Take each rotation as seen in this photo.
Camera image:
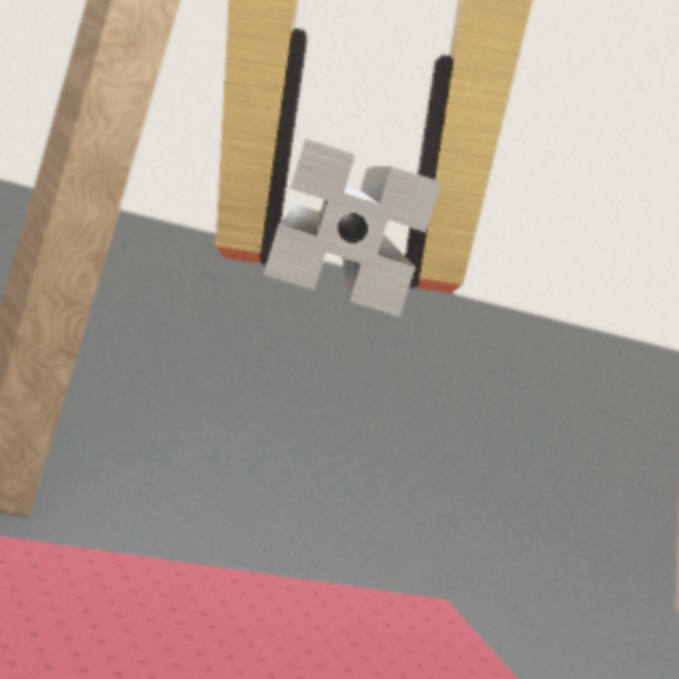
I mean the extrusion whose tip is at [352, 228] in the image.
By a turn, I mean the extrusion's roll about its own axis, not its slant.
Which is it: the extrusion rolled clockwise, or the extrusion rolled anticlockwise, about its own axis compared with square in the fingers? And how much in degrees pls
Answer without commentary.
9° clockwise
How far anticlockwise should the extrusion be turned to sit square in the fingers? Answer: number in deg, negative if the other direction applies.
+9
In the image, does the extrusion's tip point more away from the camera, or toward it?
Toward
